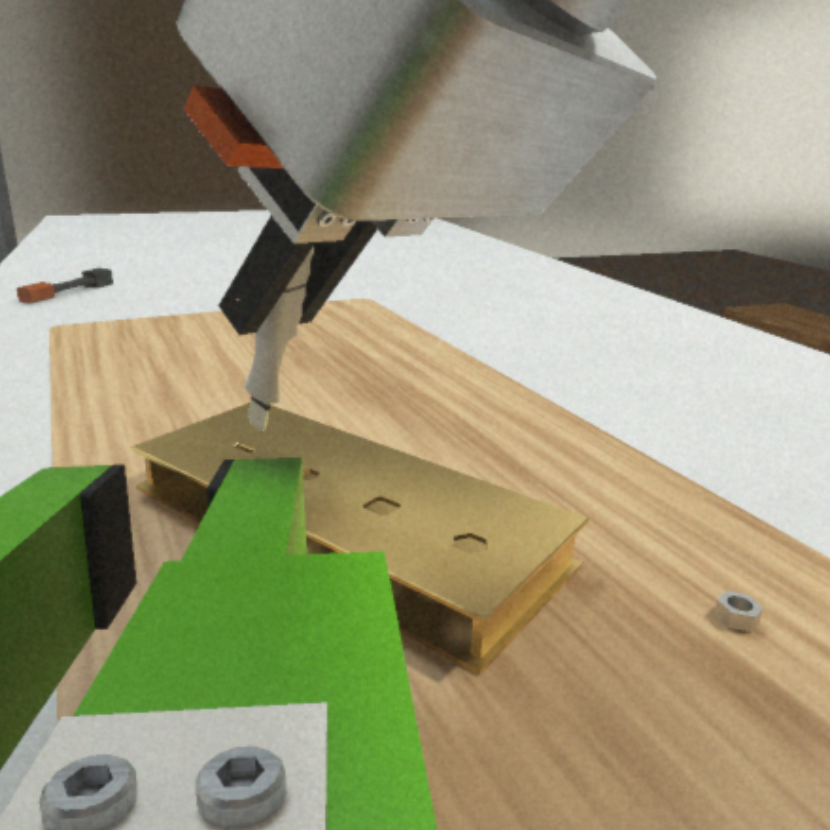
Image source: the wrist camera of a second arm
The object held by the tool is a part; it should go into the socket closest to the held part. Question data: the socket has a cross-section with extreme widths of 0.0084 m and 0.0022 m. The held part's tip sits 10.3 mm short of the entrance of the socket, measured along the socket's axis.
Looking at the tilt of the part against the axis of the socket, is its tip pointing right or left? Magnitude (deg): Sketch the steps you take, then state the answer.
Tip at [256, 426]
30 mm back along its center line: [268, 353]
If it were straight, that would be at [251, 339]
The difference has a component of 15.3 px right
At about 3.26 px/mm, that's 15.3 / 3.26 = 4.7 mm
Its rear end leans asin(4.7 / 30) = 9° that way, so its tip points left
Final answer: left, 9 degrees
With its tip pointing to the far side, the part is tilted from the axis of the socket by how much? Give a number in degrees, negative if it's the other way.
+18
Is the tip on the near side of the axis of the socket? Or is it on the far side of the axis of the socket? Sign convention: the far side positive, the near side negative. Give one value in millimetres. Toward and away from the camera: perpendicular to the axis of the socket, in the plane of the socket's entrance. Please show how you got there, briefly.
Tip at [256, 426], socket at [243, 447]
Gap along the axis ≈ 10.3 mm
Pushed straight in, it lands at [257, 454]
Its miss has a component of 8.0 px to the near side
Scale that way ≈ 1.27 px/mm
Offset = 8.0 / 1.27 = 6.3 mm
Final answer: -6.3
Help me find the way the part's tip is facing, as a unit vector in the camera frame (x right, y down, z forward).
[-0.22, 0.76, 0.62]
